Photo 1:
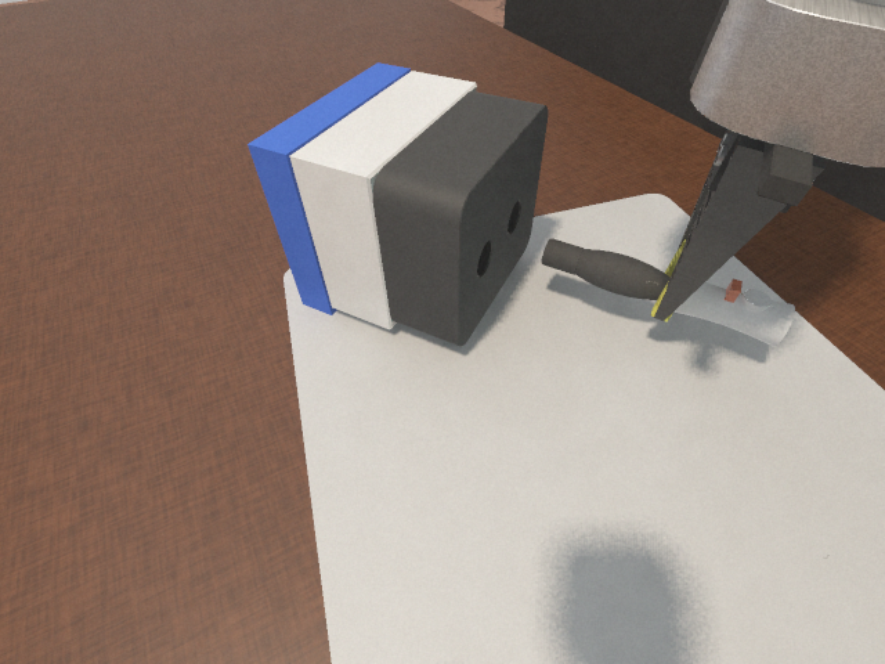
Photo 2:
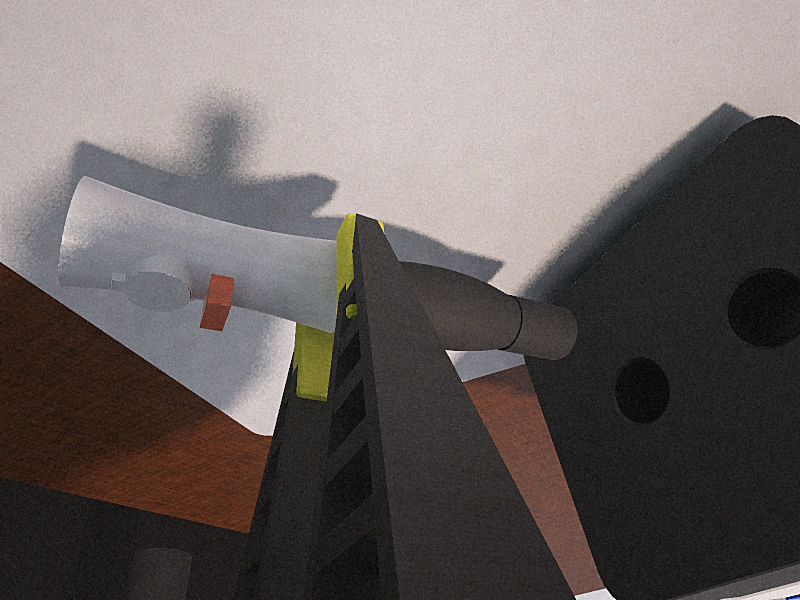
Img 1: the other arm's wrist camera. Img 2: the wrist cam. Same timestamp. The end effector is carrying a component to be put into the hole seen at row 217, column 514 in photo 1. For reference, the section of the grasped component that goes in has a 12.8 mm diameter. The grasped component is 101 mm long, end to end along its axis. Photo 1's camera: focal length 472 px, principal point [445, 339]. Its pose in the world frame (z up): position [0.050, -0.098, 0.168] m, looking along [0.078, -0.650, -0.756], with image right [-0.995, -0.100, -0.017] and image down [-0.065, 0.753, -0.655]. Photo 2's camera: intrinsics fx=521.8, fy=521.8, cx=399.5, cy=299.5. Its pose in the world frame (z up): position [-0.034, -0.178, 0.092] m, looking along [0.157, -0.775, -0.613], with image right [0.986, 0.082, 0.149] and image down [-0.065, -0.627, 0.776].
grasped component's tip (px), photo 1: [546, 251]
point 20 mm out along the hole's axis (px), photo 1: [557, 229]
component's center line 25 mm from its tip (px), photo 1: [598, 267]
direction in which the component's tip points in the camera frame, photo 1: [-0.89, -0.35, 0.29]
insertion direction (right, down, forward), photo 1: [-0.89, -0.34, 0.31]
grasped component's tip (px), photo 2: [558, 333]
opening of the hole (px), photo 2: [638, 391]
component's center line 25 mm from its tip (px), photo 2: [471, 315]
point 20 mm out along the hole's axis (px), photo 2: [575, 382]
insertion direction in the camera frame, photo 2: [0.89, 0.17, 0.43]
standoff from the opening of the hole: 16.4 mm
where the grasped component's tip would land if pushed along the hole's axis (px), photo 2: [607, 343]
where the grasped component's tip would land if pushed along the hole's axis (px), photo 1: [513, 241]
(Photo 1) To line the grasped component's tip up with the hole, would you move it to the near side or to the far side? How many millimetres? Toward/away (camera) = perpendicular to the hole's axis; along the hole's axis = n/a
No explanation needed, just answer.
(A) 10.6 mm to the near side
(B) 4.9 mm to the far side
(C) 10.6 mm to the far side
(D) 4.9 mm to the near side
A
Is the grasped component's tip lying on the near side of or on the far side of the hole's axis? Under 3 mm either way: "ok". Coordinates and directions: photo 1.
far side
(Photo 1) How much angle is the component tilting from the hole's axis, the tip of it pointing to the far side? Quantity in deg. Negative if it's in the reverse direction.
-1
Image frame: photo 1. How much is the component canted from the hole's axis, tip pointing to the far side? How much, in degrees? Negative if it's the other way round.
-1
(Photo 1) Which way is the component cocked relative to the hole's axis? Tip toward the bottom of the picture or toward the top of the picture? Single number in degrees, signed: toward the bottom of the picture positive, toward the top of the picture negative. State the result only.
-1
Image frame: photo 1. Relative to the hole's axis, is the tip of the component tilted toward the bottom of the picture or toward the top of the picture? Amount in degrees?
up, 1 degree
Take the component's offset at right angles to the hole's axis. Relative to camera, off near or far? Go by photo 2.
Far
